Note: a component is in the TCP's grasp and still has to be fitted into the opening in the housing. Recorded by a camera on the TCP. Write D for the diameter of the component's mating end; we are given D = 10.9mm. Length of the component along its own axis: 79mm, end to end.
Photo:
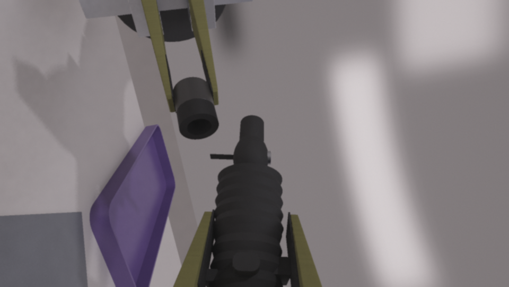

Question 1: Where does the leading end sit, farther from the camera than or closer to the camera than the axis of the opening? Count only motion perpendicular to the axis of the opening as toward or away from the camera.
closer
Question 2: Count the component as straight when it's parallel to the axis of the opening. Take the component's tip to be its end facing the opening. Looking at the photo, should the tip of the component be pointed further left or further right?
It should be pointed further left.
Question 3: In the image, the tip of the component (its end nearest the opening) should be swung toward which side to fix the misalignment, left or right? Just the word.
left
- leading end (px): (252, 122)
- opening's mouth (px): (199, 127)
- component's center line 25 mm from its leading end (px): (250, 169)
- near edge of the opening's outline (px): (196, 119)
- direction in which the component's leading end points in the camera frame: [0.03, -0.81, 0.58]
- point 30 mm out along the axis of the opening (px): (210, 181)
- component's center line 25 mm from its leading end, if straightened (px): (267, 167)
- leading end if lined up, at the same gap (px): (201, 138)
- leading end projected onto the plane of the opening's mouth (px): (248, 111)
